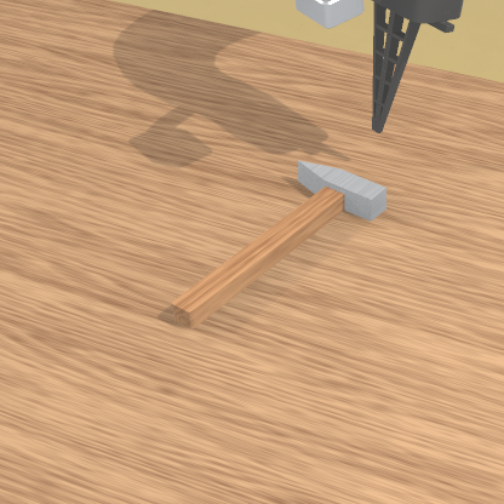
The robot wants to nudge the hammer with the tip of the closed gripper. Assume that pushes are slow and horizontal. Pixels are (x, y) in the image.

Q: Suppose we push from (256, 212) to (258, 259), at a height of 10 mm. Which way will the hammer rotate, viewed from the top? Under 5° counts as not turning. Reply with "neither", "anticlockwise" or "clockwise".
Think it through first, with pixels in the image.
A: In the image, it goes mostly down.
The center of mass is at (335, 198).
The push's line passes left of the center of mass.
Pushing down, left of the center of mass, turns it counterclockwise.
Answer: anticlockwise
